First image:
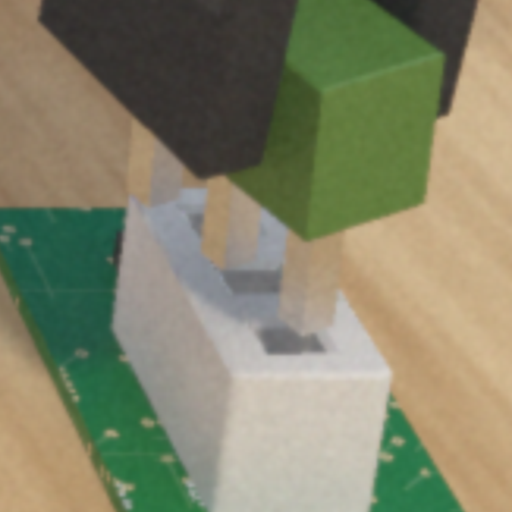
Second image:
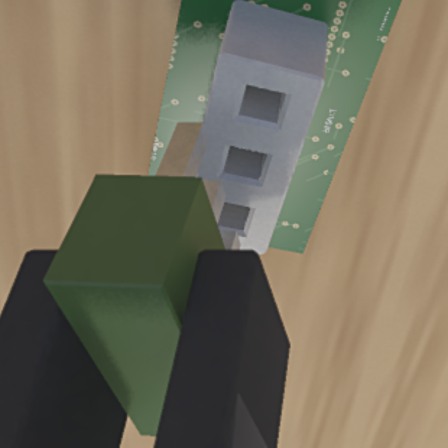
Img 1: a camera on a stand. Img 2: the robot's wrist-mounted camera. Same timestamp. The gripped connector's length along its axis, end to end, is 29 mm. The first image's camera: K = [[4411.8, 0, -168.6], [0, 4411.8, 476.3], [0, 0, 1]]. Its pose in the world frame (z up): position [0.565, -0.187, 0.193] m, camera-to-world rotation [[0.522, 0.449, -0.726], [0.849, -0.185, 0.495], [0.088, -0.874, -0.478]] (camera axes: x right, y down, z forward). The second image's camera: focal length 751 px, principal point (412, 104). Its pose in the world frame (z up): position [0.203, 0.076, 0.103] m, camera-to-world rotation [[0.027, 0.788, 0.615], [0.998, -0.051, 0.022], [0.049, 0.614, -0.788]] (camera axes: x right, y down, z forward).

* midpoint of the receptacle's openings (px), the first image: (256, 276)
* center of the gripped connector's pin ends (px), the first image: (228, 256)
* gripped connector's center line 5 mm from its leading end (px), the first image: (232, 210)
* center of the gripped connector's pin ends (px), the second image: (211, 188)
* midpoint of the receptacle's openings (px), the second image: (244, 166)
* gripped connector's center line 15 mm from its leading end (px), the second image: (183, 272)
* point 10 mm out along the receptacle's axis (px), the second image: (235, 214)
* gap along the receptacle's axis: 3 mm
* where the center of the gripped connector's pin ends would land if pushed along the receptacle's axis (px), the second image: (215, 172)
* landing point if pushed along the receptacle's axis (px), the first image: (223, 289)
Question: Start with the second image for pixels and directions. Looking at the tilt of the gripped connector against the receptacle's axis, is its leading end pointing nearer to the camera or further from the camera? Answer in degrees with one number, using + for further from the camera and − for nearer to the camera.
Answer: -6
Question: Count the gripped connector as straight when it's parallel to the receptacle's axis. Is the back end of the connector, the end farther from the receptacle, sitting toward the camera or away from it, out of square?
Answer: Away from it
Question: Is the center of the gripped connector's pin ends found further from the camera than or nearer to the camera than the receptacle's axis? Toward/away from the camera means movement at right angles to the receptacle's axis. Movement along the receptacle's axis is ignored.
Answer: further
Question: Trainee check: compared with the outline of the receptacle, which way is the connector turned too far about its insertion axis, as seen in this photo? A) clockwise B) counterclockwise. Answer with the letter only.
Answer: B
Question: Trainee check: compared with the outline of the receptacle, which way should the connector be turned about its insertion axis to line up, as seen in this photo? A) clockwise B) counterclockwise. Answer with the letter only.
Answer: A
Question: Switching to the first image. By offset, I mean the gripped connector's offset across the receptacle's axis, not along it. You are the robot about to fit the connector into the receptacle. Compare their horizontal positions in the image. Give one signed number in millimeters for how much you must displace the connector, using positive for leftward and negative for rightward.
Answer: -3 mm
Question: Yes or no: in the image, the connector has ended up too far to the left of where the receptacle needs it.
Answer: Yes
